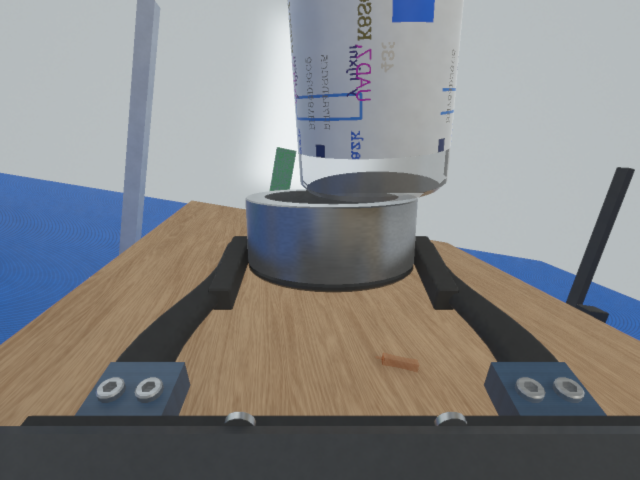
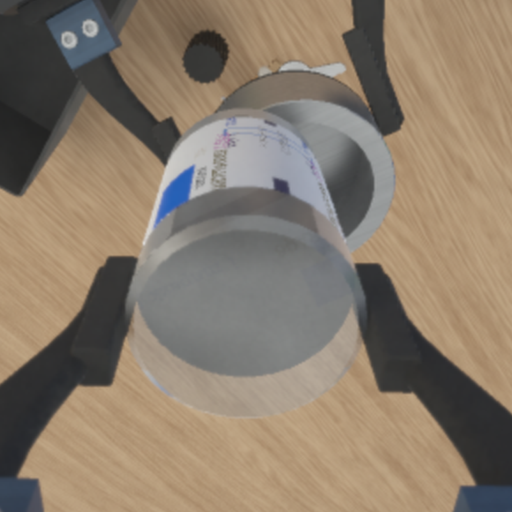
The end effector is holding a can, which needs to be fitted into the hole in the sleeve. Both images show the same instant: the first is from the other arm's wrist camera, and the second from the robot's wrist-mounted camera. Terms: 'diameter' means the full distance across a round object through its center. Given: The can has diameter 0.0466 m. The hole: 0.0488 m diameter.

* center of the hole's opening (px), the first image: [331, 195]
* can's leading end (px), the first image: [371, 184]
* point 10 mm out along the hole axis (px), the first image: [331, 168]
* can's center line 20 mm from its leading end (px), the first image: [372, 119]
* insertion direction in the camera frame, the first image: [0.00, 0.97, 0.23]
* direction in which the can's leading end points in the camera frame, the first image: [0.05, 0.93, 0.37]
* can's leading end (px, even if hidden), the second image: [242, 183]
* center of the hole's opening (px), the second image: [297, 194]
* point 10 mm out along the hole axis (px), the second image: [300, 210]
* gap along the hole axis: 0.0052 m
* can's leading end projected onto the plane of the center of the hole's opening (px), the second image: [241, 175]
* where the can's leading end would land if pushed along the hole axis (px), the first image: [371, 200]
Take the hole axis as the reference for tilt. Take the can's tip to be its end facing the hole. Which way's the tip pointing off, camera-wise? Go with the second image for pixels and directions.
Away from the camera.
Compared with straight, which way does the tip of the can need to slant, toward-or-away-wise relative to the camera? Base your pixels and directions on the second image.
Toward the camera
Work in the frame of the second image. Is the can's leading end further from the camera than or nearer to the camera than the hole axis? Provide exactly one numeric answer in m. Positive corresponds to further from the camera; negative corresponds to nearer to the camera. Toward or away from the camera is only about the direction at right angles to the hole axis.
-0.0096
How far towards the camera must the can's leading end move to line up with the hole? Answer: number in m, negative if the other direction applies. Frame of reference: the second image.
-0.0096
